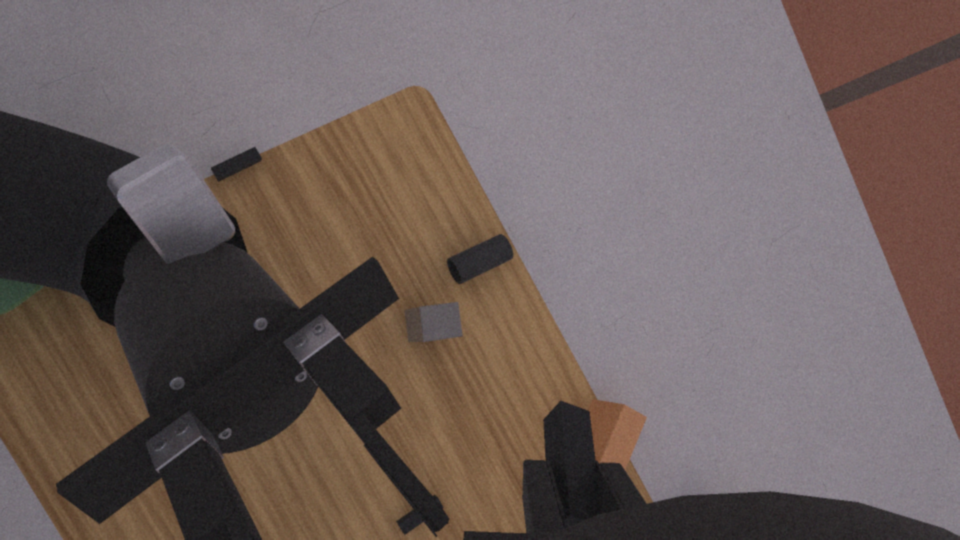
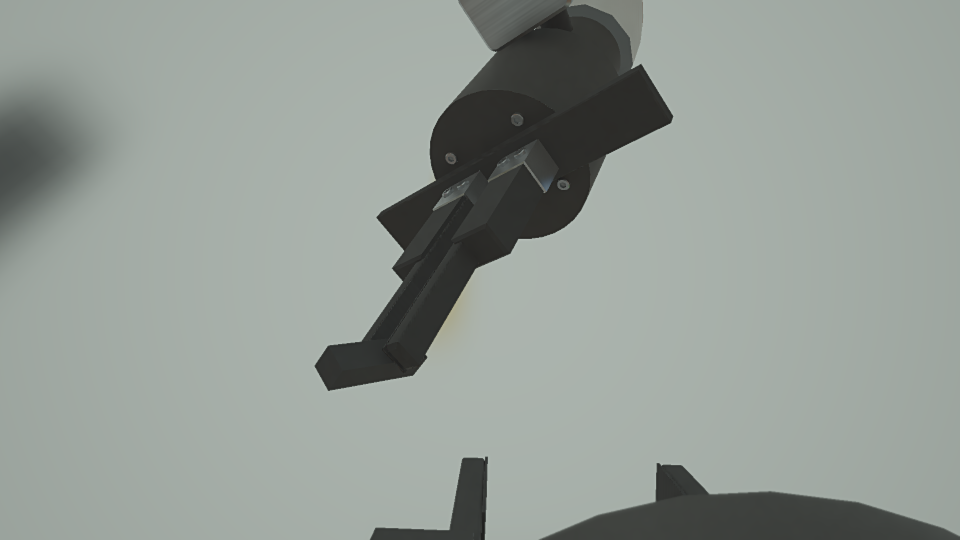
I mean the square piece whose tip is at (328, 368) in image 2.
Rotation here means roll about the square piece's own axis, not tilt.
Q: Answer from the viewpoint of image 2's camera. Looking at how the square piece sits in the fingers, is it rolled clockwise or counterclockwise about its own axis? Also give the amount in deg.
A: 27 degrees counterclockwise

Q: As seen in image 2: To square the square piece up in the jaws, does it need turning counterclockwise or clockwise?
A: clockwise
